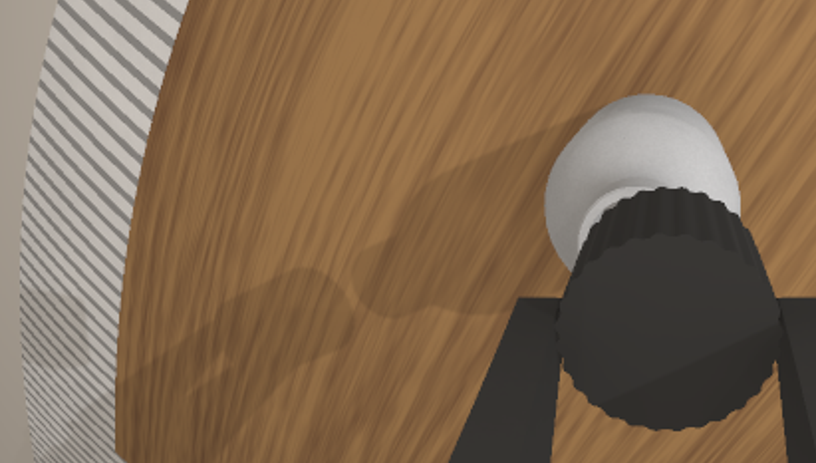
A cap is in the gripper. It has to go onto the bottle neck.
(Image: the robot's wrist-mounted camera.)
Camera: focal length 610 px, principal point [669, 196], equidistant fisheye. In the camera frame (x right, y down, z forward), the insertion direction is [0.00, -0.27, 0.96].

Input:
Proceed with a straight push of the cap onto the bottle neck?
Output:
No. Move the cap 7.4 mm left and 4.9 mm to the far side. Then push it straight on.
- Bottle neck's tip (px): [636, 246]
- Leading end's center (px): [669, 275]
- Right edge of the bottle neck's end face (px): [695, 250]
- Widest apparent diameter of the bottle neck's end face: 117 px
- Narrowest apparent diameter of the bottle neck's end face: 109 px
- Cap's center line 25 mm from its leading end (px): [669, 338]
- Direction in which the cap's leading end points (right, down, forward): [0.00, -0.27, 0.96]
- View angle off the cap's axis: 23°
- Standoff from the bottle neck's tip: 27.9 mm
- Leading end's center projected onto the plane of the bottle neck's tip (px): [669, 228]
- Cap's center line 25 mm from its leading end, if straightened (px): [669, 337]
